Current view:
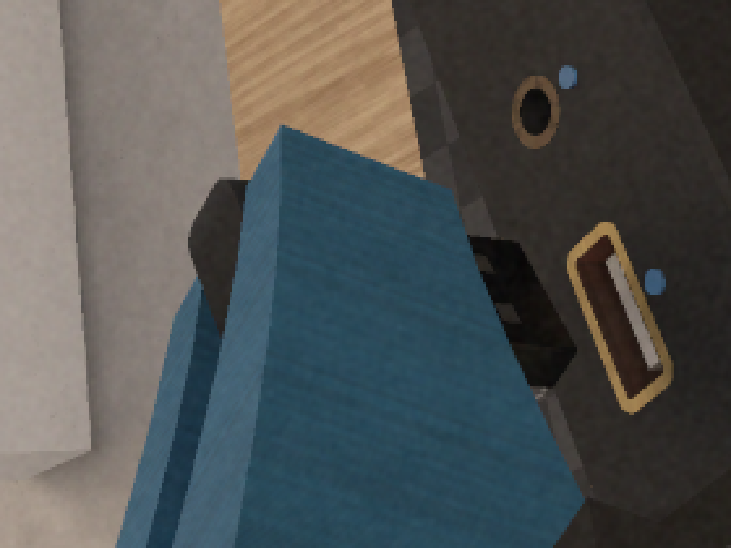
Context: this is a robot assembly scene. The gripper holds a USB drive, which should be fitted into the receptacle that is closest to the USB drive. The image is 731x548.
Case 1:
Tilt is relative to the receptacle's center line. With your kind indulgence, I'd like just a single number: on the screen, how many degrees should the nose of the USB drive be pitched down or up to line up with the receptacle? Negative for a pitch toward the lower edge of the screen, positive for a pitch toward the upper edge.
+3.5°
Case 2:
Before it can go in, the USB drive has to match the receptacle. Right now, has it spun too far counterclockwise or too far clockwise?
counterclockwise
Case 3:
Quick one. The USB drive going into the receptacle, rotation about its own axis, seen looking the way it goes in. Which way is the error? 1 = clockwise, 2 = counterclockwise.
2
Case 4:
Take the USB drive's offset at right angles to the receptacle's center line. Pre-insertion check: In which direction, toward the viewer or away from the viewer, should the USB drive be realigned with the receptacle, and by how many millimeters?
Toward the viewer, 4.6 mm
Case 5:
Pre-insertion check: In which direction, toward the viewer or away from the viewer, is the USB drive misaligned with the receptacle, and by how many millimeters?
Away from the viewer, 4.6 mm
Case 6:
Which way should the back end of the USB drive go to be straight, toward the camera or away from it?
Toward the camera, by 2.4°.
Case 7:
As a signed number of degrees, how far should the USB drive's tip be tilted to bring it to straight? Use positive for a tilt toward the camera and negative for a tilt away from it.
-2.4°
